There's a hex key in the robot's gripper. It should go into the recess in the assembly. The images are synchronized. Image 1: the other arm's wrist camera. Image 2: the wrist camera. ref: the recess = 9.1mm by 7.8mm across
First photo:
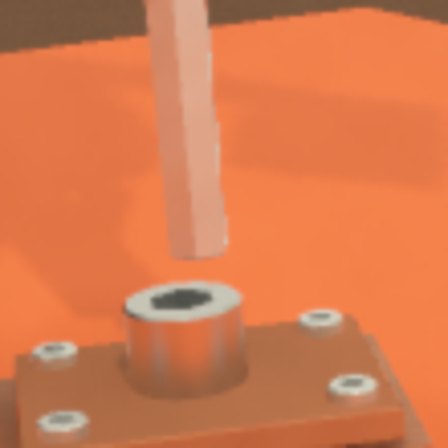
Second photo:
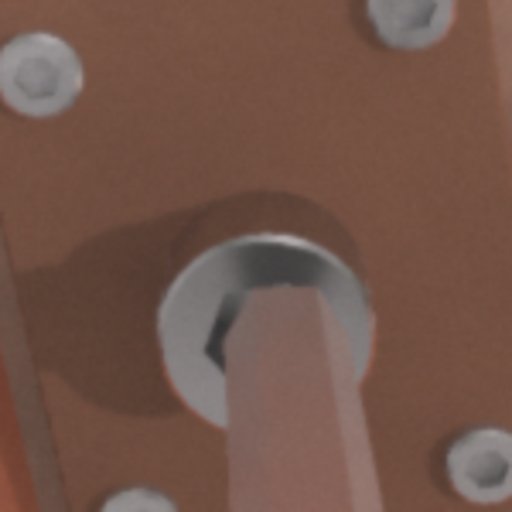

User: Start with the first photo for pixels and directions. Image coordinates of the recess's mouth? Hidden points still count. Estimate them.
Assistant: (181, 299)
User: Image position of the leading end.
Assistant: (198, 252)
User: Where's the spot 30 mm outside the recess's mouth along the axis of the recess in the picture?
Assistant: (159, 72)
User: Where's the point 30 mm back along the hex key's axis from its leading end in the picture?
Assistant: (177, 22)
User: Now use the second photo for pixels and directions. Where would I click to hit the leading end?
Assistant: (285, 335)
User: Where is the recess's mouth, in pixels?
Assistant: (266, 340)
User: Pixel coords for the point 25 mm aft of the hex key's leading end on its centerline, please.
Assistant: (304, 499)
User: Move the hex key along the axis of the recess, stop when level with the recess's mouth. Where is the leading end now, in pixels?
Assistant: (283, 301)
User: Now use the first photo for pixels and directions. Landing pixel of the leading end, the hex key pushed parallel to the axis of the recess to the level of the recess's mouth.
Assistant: (203, 301)
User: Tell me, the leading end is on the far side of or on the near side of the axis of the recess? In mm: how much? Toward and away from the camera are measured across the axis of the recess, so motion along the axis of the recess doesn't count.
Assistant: Near side, 1.5 mm
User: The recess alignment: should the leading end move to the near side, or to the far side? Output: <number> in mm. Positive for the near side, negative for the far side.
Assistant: -1.5
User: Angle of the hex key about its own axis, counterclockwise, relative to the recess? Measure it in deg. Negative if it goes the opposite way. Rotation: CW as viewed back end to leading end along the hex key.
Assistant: -9
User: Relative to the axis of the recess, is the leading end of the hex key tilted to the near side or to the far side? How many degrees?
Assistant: Far side, 1°
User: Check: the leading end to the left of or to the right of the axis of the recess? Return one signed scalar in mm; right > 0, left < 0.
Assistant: 2.8
